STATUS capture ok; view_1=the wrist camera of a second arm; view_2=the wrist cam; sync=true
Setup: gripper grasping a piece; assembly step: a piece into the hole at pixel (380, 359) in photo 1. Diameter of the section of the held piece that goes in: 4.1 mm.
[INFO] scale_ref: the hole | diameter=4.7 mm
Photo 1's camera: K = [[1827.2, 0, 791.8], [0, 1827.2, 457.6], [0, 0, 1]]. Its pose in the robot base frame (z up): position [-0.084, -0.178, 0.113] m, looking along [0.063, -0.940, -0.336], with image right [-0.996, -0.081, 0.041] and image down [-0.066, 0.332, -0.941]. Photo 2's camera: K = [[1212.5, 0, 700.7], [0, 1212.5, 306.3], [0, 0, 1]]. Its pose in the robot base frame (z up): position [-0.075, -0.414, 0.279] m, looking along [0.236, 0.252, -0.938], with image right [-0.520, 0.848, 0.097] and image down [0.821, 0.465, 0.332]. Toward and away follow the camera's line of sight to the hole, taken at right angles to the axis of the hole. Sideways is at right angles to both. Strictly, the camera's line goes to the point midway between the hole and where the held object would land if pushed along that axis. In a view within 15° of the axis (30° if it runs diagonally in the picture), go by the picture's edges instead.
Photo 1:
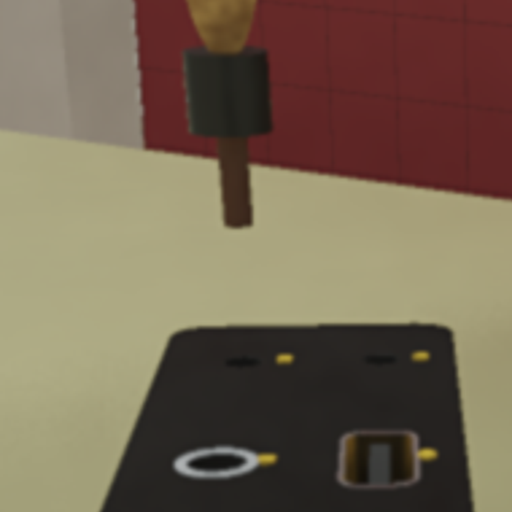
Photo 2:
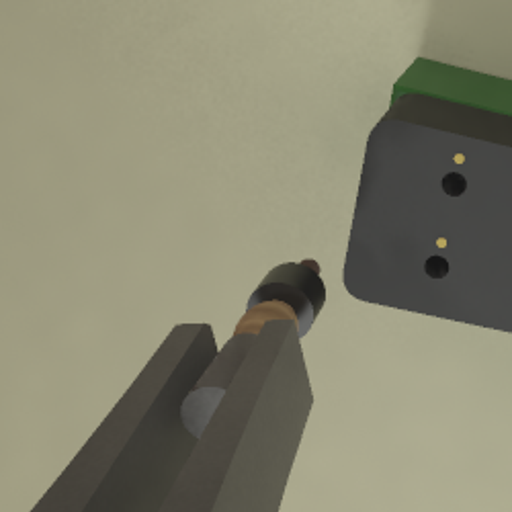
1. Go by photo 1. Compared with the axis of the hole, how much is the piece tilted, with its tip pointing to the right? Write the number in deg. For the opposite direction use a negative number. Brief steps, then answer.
Tip at [238, 225]
20 mm back along its center line: [227, 80]
If it were straight, that would be at [229, 80]
The difference has a component of 2.2 px to the left
At about 7.69 px/mm, that's 2.2 / 7.69 = 0.3 mm
Its tail end leans asin(0.3 / 20) = 1° that way, so its tip points to the right
=> +1

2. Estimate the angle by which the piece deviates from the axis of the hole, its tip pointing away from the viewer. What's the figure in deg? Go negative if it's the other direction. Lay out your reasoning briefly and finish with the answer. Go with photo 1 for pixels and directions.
If it were straight, the piece would be seen about 77° from end-on
It's seen about 77° from end-on
Its tail end leans 77 - 77 = 0°
=> 0

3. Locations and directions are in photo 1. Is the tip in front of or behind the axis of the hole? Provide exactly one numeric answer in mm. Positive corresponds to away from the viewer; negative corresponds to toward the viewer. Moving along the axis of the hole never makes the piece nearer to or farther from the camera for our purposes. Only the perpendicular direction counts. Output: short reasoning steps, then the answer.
Photo 1: tip at [238, 225], hole at [380, 359]
Photo 2: tip at [309, 268], hole at [454, 184]
Let g be the gap along the axis, d the offset away from photo 1's camera, and s the offset to the right in photo 1
s ≈ -17.8 mm
In photo 1 it looks 19.0 mm out along the axis: 0.96 g + 0.29 d + 0.01 s = 19.0
In photo 2 it looks -19.0 mm across the axis (right is positive): -0.98 d - 0.21 s = -19.0
Solving: g = 13.0 mm, d = 23.2 mm
=> +23.2

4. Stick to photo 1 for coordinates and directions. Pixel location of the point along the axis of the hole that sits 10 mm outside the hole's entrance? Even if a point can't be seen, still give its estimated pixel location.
[378, 285]

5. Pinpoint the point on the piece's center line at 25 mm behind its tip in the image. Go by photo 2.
[278, 315]

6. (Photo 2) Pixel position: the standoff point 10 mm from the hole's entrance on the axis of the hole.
[449, 196]

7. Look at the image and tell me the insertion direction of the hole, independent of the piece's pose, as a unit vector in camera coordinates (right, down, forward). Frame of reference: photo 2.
[-0.10, -0.33, 0.94]

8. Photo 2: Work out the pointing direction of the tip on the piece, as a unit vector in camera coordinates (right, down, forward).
[-0.09, -0.34, 0.93]

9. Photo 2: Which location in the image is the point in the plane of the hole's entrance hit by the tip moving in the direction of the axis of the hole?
[322, 248]

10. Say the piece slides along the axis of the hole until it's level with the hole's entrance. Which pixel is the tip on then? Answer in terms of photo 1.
[244, 316]

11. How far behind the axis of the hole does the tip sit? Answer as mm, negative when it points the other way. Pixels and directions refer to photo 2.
+24.6
